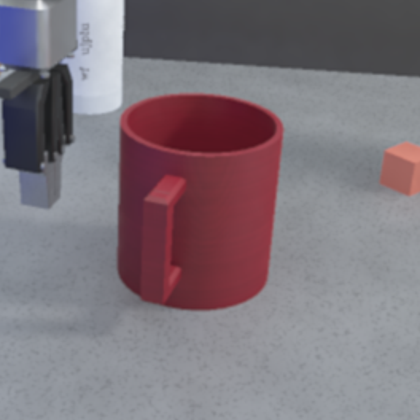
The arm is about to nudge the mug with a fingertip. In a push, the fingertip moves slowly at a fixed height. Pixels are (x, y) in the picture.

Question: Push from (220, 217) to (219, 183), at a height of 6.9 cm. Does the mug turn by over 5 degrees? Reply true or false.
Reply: true
